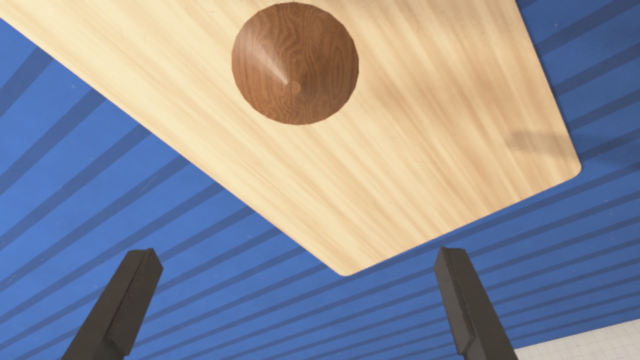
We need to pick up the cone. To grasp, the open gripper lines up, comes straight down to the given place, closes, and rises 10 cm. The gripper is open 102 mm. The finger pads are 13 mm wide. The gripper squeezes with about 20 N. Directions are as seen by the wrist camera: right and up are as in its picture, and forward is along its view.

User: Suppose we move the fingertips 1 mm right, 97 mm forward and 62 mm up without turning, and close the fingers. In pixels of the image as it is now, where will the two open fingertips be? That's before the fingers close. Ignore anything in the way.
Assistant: [228, 128] and [387, 126]

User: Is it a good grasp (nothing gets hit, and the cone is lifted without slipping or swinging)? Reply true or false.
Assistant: false
